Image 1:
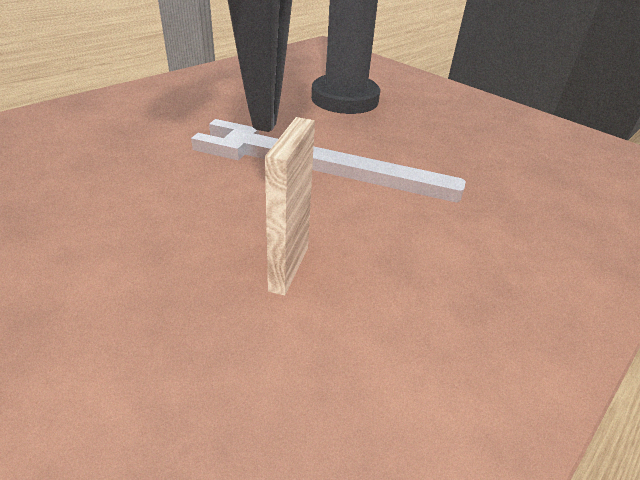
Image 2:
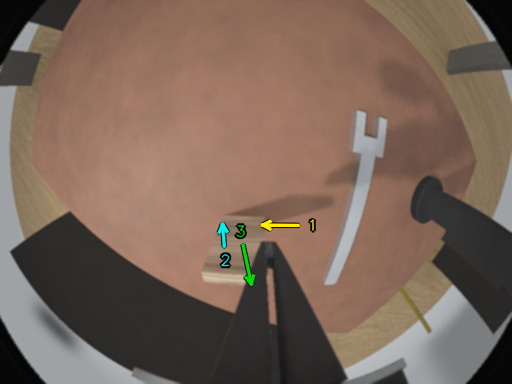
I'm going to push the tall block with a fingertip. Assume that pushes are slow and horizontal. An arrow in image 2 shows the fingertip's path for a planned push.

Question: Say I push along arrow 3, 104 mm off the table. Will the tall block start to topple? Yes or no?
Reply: Yes

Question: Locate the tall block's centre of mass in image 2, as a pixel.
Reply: (240, 243)
